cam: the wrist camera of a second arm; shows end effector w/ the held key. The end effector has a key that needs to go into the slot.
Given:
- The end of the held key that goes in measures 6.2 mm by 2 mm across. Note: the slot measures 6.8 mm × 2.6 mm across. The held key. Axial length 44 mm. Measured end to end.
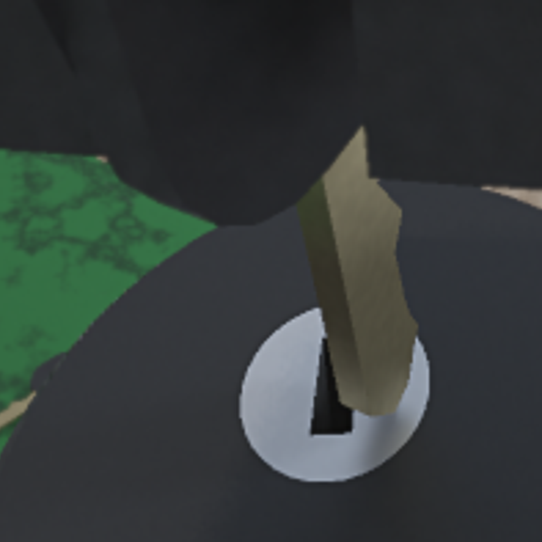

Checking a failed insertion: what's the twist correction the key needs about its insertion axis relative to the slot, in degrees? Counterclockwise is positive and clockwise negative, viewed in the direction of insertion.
27.3°
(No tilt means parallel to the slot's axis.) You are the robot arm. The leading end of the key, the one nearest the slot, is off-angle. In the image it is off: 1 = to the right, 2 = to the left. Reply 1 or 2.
1
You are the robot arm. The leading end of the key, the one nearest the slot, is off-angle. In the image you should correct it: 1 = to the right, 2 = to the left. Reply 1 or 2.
2
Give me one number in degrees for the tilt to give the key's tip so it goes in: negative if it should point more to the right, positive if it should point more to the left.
+4.1°
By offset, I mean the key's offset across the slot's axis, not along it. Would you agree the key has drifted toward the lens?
Yes
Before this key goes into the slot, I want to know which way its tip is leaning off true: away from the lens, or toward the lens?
Away from the lens
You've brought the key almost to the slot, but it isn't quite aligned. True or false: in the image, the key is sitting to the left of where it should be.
False
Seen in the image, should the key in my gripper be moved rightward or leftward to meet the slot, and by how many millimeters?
Leftward, 3.2 mm
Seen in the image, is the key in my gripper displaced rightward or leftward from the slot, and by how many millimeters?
Rightward, 3.2 mm
